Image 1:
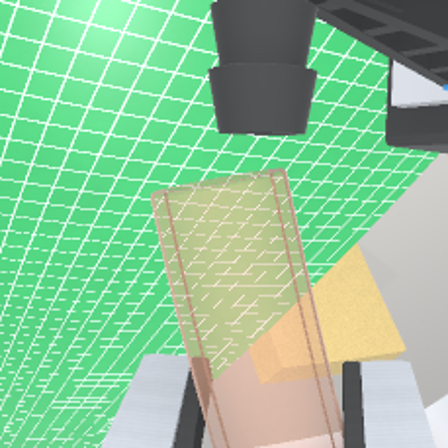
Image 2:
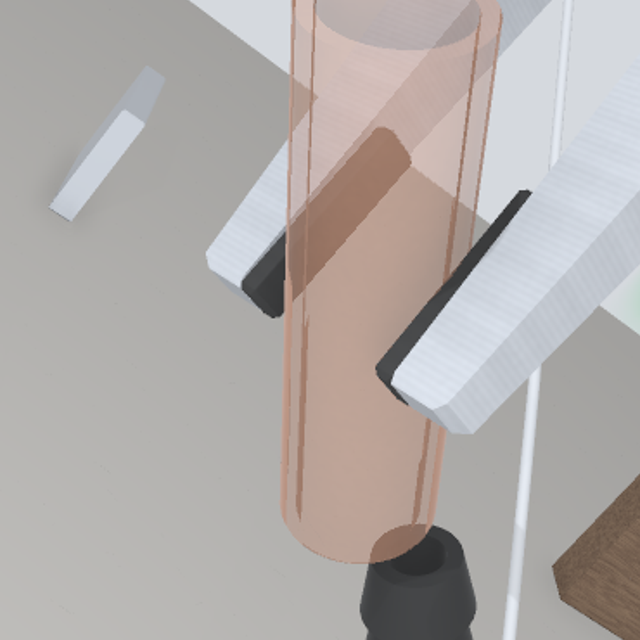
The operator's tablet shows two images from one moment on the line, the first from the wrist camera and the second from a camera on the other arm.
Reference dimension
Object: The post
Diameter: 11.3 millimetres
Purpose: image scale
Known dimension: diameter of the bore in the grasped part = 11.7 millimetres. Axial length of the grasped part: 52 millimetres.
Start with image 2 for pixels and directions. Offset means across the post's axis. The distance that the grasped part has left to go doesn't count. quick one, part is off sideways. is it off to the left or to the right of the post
to the left
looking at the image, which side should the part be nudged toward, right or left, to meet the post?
right
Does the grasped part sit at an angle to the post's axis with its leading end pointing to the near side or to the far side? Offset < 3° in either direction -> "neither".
far side
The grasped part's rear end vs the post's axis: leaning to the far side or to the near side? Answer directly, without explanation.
near side
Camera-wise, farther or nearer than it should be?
Farther
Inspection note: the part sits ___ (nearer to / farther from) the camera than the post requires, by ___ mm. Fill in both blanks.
Farther from, 2.1 mm
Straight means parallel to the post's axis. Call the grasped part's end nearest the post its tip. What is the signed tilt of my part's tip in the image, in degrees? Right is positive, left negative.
-5°
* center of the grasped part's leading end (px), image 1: [217, 181]
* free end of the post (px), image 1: [261, 133]
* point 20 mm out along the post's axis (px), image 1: [262, 326]
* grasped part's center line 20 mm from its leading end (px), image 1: [257, 356]
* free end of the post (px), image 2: [417, 554]
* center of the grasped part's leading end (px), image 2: [358, 501]
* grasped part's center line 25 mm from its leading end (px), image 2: [374, 302]
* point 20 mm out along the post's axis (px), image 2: [413, 378]
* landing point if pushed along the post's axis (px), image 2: [360, 542]
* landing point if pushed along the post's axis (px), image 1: [218, 134]
